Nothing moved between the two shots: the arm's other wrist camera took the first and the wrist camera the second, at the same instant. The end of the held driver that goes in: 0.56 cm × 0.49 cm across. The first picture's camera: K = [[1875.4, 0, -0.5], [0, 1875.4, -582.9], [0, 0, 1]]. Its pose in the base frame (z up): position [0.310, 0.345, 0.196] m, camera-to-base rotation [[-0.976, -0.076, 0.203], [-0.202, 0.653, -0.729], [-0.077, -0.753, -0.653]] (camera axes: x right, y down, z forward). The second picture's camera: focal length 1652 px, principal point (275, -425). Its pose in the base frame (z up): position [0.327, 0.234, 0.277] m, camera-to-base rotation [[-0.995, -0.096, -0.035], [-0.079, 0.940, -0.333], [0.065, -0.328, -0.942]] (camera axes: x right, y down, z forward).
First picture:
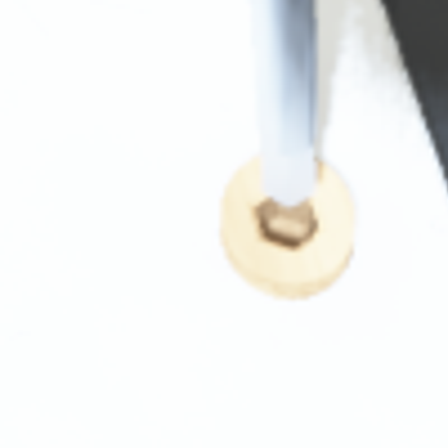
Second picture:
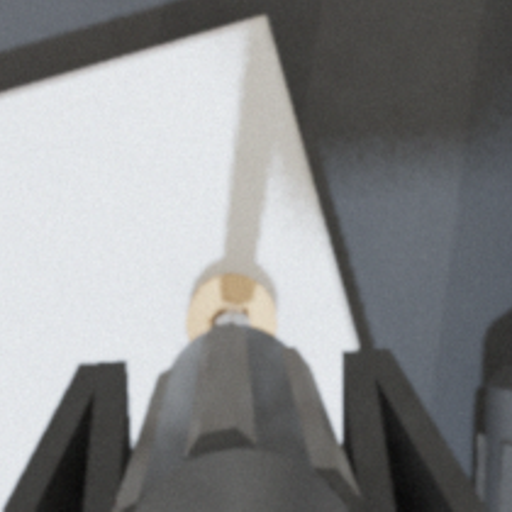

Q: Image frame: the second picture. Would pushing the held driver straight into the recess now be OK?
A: Not yet. Tilt the held driver's rear end 2° right, pivoting on its leading end. Roll it 14° counterclockwise, as seen from its rear end. Then push it straight in.
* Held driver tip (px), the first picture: (288, 180)
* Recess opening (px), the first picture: (287, 214)
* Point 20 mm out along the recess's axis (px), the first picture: (292, 109)
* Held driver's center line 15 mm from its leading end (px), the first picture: (286, 99)
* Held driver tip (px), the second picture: (233, 329)
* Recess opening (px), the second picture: (231, 324)
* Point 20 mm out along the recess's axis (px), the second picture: (237, 339)
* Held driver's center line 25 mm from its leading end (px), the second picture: (234, 349)
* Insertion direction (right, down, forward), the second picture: [-0.07, 0.33, 0.94]
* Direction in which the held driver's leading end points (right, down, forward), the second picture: [-0.03, 0.33, 0.94]
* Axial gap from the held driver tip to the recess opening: 6.7 mm
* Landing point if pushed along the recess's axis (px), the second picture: (231, 324)
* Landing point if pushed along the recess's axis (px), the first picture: (287, 214)
